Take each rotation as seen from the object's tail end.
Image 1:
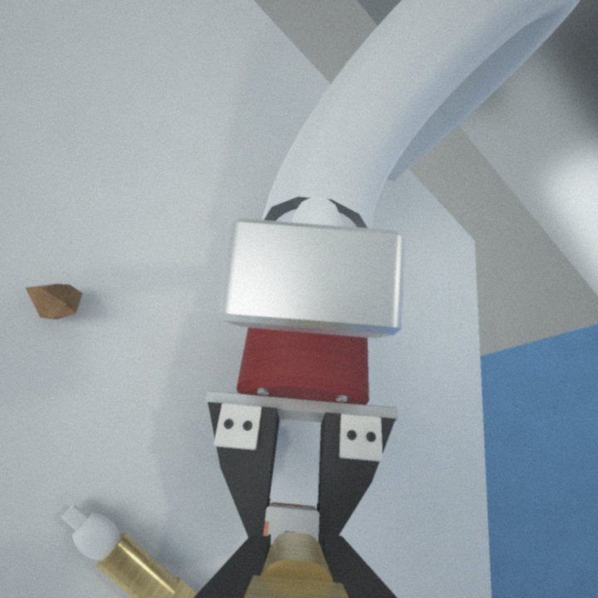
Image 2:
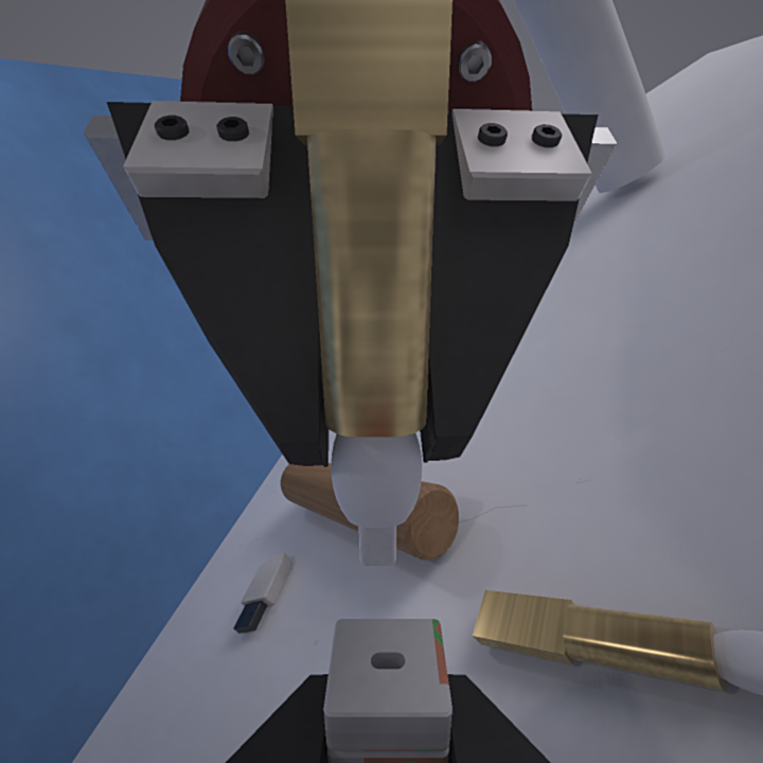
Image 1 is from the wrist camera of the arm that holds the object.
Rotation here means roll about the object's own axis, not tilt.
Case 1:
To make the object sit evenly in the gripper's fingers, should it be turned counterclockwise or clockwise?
Counterclockwise
